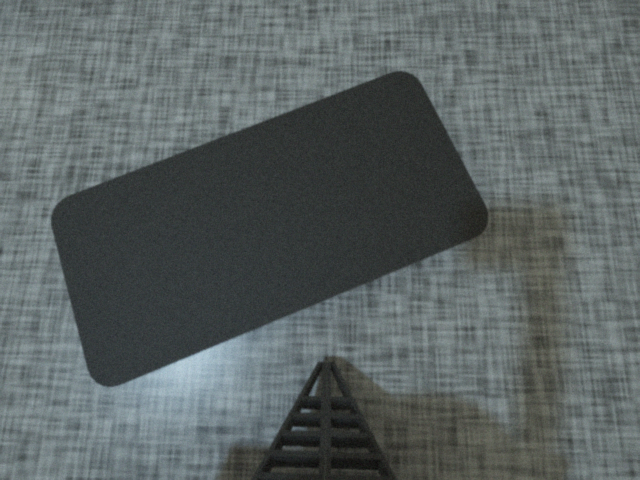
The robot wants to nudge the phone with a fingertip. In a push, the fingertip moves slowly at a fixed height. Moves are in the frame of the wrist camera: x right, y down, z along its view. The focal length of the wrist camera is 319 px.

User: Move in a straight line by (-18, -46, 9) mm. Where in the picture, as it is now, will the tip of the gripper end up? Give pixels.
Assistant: (280, 244)

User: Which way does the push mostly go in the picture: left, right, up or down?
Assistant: up

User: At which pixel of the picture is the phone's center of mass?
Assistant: (268, 219)

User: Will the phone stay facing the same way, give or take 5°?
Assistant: Yes
